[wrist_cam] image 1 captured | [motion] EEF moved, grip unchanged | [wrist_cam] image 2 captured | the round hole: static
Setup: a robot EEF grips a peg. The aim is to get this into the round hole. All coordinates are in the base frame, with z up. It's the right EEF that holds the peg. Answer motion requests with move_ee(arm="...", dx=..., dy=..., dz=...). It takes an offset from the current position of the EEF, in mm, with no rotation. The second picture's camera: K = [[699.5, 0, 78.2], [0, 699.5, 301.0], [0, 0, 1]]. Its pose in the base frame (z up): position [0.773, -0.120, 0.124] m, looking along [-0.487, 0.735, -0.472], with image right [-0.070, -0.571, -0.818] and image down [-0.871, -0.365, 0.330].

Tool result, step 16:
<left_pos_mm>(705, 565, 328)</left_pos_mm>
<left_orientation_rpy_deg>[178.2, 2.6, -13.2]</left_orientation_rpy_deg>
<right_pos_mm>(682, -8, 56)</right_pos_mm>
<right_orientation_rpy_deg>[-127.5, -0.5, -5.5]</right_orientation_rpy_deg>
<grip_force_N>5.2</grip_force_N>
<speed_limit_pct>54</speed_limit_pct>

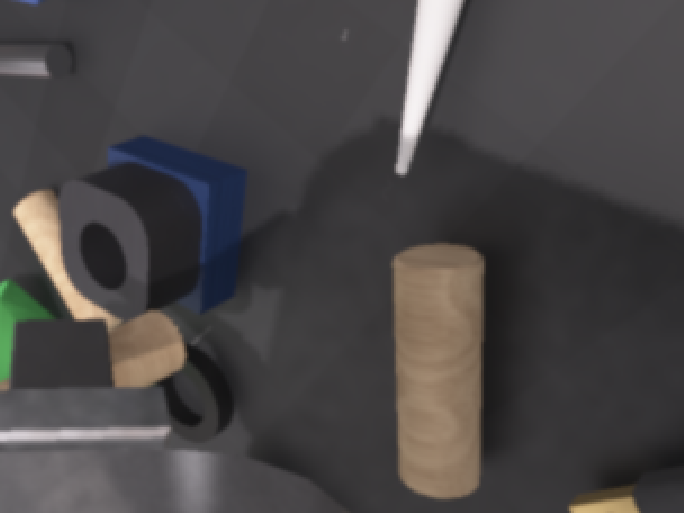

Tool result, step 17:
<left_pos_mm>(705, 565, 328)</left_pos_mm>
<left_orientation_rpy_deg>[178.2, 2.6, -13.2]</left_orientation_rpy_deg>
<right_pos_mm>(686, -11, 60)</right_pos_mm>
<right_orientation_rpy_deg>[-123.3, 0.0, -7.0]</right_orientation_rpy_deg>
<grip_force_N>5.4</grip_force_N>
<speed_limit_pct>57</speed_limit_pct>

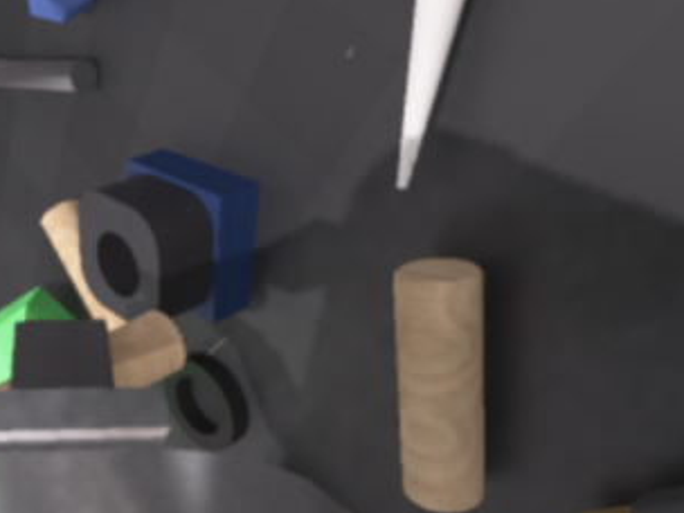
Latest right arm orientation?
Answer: [-123.3, 0.0, -7.0]

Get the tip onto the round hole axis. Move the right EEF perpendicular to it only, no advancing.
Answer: move_ee(arm="right", dx=9, dy=23, dz=0)
